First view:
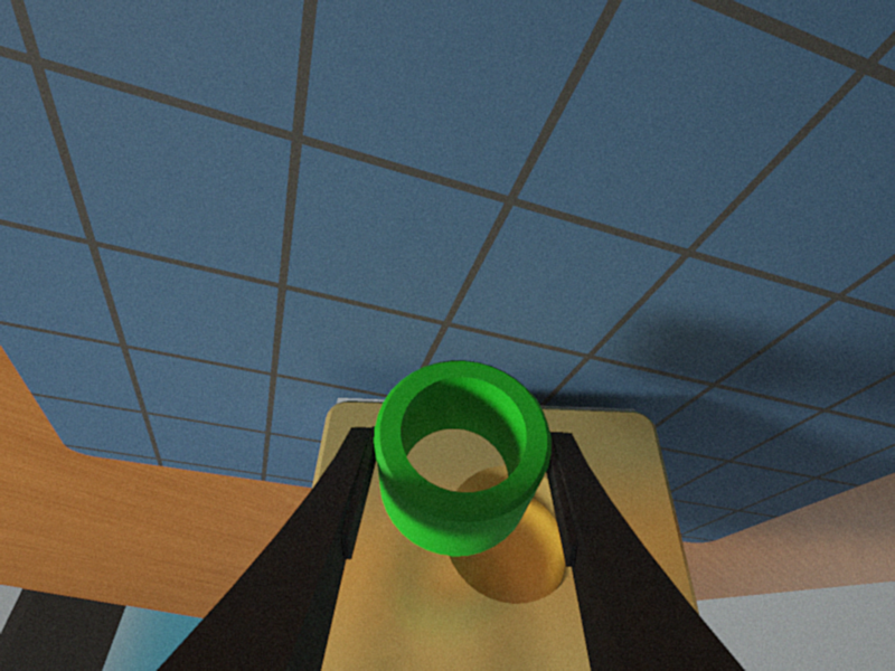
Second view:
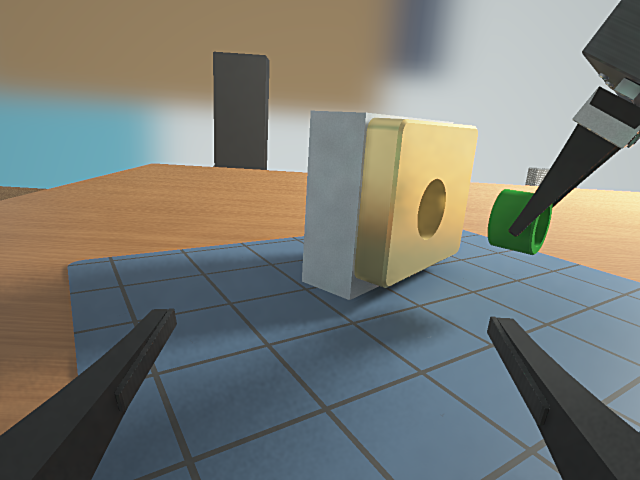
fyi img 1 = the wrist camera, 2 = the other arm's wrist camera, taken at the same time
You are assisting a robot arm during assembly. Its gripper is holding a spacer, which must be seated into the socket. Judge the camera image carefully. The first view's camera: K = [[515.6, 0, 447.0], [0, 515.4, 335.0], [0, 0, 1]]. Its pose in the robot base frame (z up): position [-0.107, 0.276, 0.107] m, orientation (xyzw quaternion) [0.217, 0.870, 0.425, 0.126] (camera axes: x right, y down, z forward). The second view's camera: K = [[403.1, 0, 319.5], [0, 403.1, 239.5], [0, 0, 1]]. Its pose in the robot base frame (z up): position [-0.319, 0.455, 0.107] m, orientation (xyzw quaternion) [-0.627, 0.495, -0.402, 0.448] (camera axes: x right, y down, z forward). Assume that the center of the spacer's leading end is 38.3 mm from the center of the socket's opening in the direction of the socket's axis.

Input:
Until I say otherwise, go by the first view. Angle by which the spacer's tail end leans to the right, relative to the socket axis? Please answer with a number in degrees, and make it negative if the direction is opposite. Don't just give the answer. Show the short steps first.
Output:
Leading end at (455, 477)
20 mm back along its center line: (461, 441)
If it were straight, that would be at (457, 441)
The difference has a component of 3.9 px to the right
At about 4.57 px/mm, that's 3.9 / 4.57 = 0.9 mm
Its tail end leans asin(0.9 / 20) = 3° that way, so its leading end points to the left
Answer: 3
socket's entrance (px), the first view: (510, 529)
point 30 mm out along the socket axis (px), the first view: (523, 493)
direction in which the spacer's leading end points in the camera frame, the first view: [-0.06, 0.61, 0.79]
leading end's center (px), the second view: (499, 217)
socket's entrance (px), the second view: (432, 209)
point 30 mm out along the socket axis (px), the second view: (476, 218)
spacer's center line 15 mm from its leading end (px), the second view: (524, 222)
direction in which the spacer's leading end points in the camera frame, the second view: [-0.73, -0.23, 0.64]
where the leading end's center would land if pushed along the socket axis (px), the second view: (443, 207)
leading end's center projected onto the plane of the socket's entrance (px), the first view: (451, 525)
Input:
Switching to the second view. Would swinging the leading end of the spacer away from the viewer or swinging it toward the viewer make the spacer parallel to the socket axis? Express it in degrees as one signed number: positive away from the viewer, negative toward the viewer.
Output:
-2
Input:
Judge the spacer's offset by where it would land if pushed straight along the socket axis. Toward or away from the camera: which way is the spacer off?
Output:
Away from the camera
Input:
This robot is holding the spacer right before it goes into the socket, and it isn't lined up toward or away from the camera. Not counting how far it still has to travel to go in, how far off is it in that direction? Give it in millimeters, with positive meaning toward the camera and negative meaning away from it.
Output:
-17.9 mm
